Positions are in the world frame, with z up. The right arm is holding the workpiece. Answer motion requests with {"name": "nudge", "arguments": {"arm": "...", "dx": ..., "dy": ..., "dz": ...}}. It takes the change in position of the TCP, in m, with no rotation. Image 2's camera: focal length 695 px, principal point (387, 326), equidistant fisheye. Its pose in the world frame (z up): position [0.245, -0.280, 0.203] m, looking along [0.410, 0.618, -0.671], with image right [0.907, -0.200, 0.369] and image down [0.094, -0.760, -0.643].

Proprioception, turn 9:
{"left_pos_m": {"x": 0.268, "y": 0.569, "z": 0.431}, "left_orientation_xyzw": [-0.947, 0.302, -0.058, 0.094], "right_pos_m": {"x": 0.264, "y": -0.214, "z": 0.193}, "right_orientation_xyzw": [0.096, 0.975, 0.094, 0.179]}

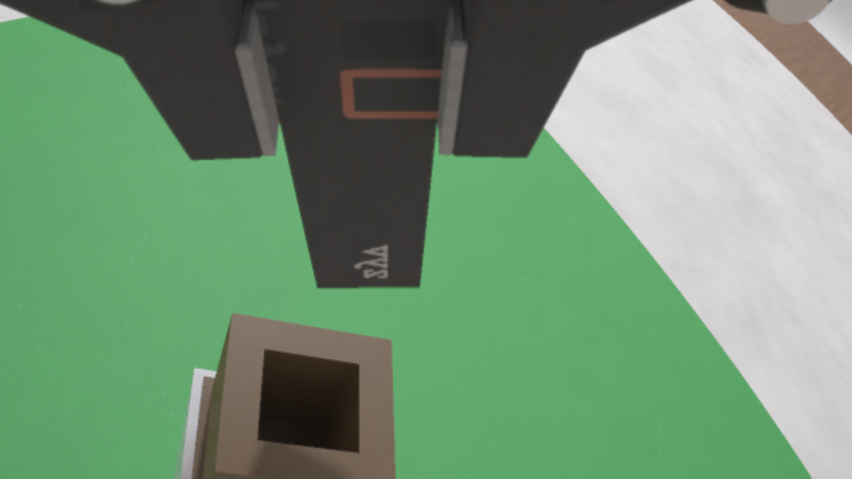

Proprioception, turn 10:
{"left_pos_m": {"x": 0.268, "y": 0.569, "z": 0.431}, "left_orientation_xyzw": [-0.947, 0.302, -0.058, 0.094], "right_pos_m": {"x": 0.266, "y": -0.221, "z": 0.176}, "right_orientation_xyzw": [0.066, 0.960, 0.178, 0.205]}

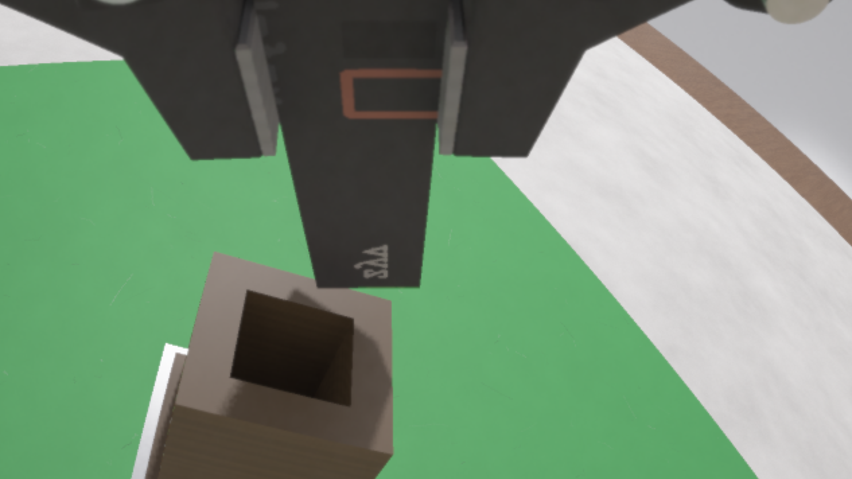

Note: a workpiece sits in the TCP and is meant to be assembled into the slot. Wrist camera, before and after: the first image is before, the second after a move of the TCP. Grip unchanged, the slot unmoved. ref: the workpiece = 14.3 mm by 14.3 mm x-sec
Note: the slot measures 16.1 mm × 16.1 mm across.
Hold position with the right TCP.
{"name": "nudge", "arguments": {"arm": "right", "dx": 0.000, "dy": 0.000, "dz": 0.000}}
